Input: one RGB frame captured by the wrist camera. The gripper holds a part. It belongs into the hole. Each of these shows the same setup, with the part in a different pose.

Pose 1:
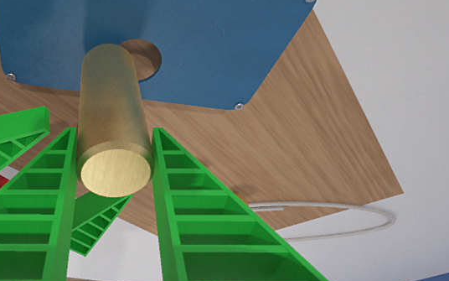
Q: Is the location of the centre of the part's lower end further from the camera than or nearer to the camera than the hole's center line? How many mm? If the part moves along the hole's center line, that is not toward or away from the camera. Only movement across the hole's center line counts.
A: 3.3 mm nearer

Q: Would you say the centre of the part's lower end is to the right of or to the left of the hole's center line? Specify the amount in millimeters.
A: 15.4 mm left

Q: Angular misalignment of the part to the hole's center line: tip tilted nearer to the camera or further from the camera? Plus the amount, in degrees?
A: 9.0° further
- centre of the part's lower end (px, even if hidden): (108, 67)
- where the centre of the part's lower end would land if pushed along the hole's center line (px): (108, 58)

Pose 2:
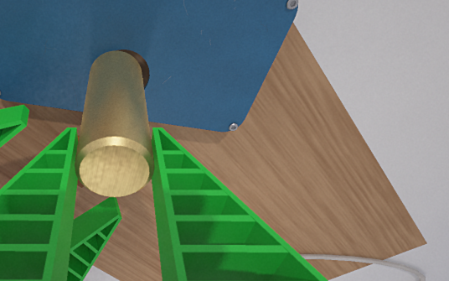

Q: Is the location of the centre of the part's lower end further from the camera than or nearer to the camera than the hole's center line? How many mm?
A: 1.1 mm nearer

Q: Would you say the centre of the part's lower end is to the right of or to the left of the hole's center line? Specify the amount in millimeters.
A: 4.1 mm left

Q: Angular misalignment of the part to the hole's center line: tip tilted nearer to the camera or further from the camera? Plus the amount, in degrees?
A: 1.6° nearer
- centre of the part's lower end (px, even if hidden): (115, 74)
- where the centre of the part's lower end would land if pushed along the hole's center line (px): (115, 74)

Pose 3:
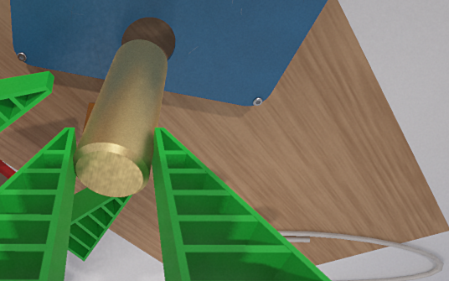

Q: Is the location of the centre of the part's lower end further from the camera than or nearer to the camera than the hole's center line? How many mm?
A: 5.1 mm further

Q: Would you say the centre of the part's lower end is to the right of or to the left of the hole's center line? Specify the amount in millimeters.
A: 3.8 mm left

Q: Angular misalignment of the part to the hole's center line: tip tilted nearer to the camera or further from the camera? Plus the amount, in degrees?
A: 1.9° nearer
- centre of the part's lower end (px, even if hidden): (140, 63)
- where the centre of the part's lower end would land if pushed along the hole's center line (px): (141, 53)

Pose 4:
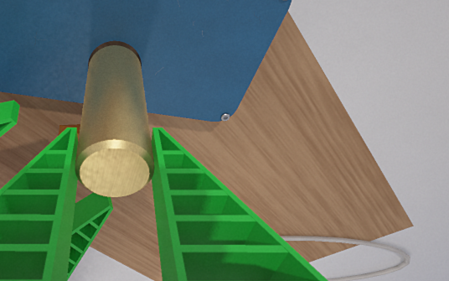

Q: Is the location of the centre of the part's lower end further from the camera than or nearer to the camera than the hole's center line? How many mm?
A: 0.0 mm

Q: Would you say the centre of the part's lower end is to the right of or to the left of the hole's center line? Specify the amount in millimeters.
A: 0.0 mm

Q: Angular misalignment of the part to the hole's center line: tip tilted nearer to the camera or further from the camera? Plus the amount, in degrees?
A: 0.0°
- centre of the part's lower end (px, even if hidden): (114, 69)
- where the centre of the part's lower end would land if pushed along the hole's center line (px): (114, 67)

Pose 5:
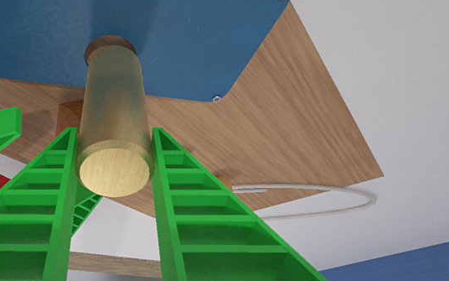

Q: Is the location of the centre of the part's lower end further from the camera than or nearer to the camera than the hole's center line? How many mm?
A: 0.1 mm nearer

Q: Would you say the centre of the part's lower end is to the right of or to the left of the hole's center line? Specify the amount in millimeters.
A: 2.4 mm right

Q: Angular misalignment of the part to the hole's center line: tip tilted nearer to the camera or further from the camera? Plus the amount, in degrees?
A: 15.6° further
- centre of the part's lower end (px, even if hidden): (114, 69)
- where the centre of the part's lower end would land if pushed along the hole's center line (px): (114, 57)

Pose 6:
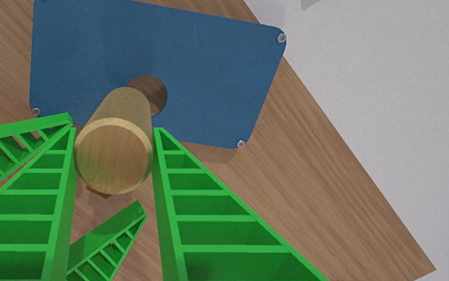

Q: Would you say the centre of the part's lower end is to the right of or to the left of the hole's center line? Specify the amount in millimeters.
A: 13.4 mm left

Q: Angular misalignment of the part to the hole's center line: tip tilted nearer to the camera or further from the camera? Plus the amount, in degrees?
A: 7.9° further
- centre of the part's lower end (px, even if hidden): (125, 111)
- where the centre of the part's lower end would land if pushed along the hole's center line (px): (124, 98)

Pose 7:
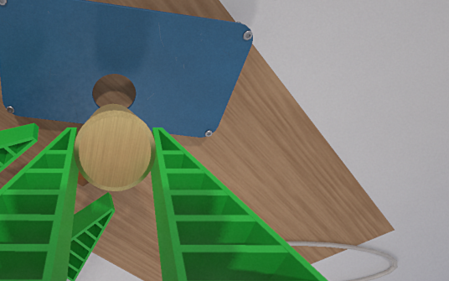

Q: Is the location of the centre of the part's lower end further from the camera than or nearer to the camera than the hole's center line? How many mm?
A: 3.7 mm further

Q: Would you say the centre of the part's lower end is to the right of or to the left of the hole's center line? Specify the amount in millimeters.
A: 0.5 mm left

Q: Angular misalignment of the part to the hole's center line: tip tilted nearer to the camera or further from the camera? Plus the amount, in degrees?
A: 27.5° further
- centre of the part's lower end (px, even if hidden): (113, 128)
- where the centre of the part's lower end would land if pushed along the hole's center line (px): (113, 99)
